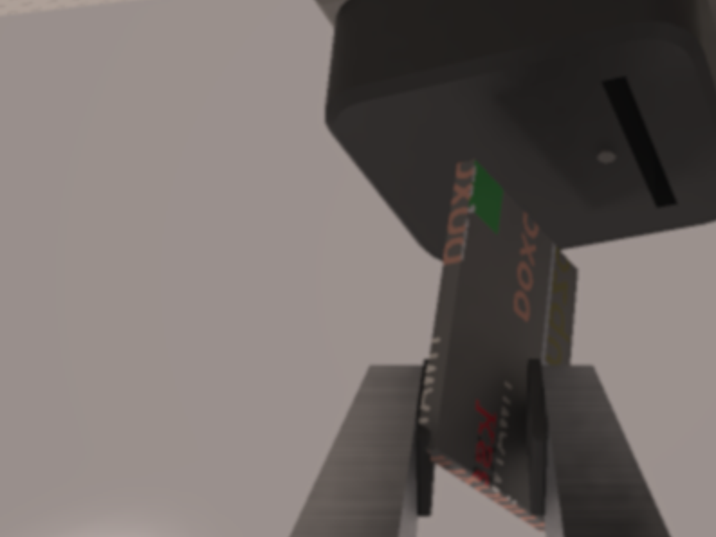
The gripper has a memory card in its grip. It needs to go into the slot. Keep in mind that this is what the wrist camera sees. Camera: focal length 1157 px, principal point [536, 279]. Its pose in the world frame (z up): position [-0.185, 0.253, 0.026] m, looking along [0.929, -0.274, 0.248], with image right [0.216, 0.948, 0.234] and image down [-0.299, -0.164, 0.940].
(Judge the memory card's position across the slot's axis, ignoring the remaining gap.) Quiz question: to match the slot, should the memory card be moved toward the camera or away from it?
Toward it
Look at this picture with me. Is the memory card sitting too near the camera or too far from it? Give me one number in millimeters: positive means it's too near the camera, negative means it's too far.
-3 mm
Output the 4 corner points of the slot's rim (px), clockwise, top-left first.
[600, 81], [625, 75], [678, 204], [656, 208]
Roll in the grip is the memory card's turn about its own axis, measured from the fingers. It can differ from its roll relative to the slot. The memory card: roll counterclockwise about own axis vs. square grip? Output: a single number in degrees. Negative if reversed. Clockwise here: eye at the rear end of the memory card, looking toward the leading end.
30.7
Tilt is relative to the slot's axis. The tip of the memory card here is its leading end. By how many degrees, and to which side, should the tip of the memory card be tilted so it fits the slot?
5.2° to the left
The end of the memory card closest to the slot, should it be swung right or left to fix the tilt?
It should be swung left.
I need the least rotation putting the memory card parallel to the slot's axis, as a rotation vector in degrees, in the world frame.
[-4, 0, -4]
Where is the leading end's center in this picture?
[522, 218]
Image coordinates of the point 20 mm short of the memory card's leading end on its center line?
[503, 382]
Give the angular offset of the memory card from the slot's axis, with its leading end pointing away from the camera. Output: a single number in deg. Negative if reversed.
-1.3
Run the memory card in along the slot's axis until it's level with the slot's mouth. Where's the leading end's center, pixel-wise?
[522, 167]
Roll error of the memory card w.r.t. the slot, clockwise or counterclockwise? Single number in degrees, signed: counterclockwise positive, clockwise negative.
9.6
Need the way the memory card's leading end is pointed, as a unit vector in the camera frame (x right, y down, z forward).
[0.09, -0.87, 0.49]
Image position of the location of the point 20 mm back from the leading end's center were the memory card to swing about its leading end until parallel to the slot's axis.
[521, 380]
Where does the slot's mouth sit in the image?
[642, 147]
